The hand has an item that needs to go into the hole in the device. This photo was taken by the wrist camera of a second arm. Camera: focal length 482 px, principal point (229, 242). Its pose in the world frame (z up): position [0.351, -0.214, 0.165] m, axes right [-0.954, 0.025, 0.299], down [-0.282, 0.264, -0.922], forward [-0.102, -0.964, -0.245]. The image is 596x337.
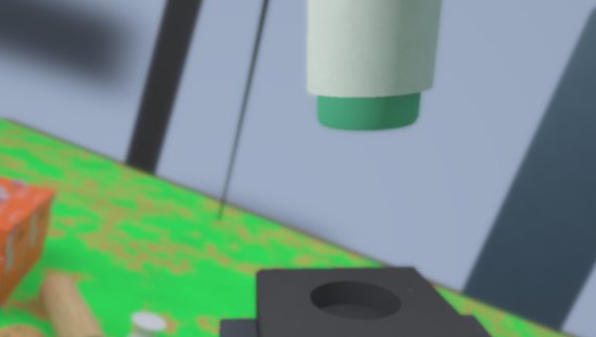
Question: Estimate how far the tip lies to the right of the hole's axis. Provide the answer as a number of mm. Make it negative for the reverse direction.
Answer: -0.1
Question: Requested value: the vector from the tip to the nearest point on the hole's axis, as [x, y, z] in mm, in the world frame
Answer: [-0.1, 0.2, 0.0]
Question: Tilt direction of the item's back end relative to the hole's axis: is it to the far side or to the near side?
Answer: near side
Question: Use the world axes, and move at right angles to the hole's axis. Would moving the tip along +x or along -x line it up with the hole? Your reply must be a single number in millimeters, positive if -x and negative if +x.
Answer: 0.1
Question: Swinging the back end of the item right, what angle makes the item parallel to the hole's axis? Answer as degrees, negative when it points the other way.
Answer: 1
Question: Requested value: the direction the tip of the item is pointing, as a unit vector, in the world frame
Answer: [-0.36, -0.16, -0.92]
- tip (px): (366, 121)
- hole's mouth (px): (354, 298)
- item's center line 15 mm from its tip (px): (370, 42)
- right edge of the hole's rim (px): (401, 303)
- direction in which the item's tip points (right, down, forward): [0.06, 0.91, 0.42]
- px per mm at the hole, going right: 4.5
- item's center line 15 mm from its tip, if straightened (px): (372, 42)
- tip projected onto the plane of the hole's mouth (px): (354, 298)
